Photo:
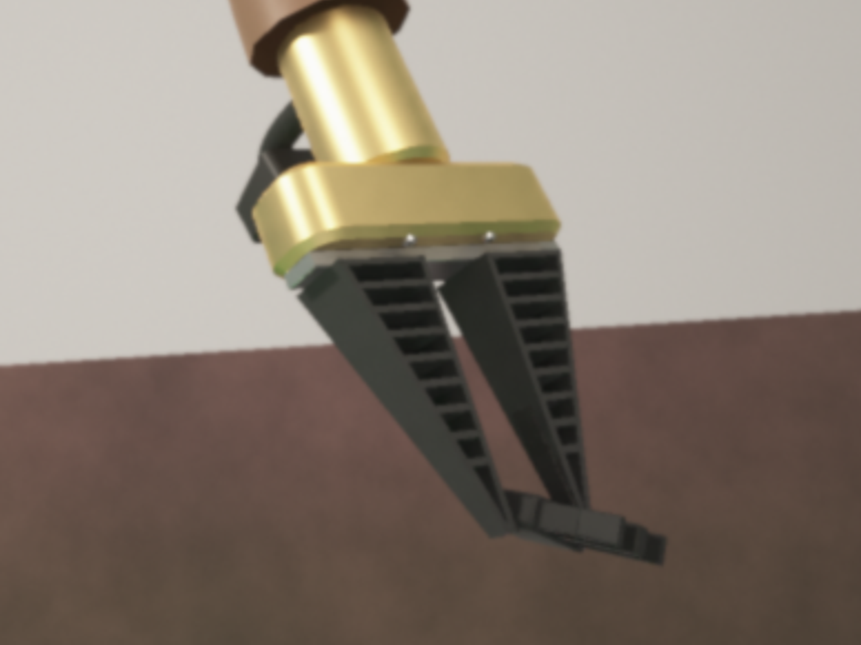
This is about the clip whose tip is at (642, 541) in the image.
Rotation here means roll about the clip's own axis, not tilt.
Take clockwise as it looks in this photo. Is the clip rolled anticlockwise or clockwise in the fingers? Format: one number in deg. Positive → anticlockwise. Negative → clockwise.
-26
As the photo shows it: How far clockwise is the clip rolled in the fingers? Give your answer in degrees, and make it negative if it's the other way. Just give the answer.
26
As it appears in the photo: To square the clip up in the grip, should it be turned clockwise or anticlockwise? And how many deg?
anticlockwise, 26°
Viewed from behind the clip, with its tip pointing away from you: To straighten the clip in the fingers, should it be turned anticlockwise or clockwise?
clockwise
